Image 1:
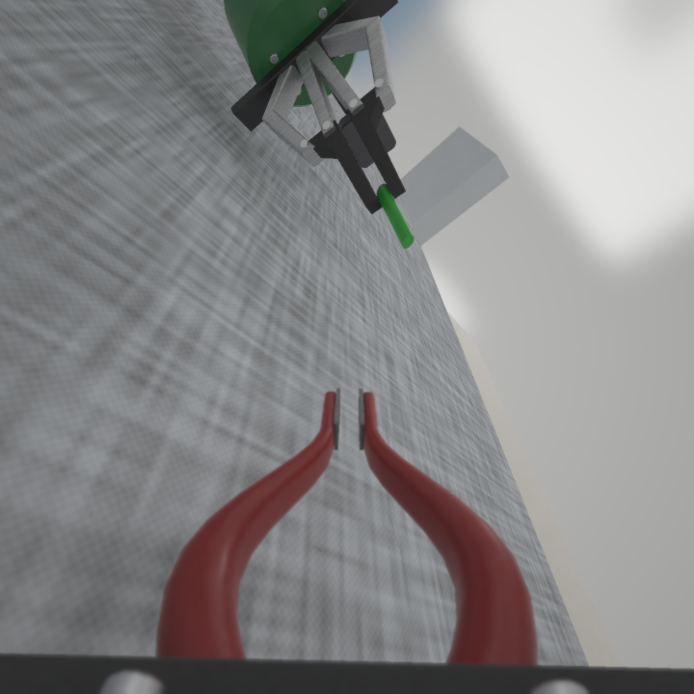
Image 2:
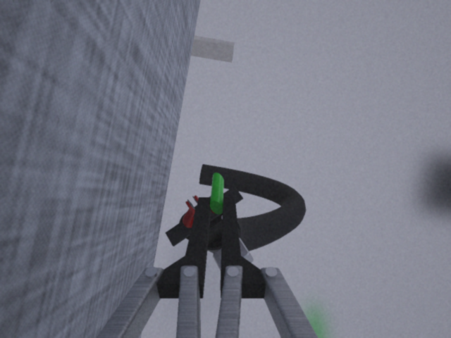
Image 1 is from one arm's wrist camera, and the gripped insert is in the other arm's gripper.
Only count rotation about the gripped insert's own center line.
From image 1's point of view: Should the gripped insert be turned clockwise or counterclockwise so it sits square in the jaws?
counterclockwise
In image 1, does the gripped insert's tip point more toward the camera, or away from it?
toward
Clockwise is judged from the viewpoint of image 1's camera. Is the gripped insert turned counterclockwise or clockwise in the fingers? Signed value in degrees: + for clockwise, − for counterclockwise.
29.9
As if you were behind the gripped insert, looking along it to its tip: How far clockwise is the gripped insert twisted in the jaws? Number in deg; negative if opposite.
-29.9
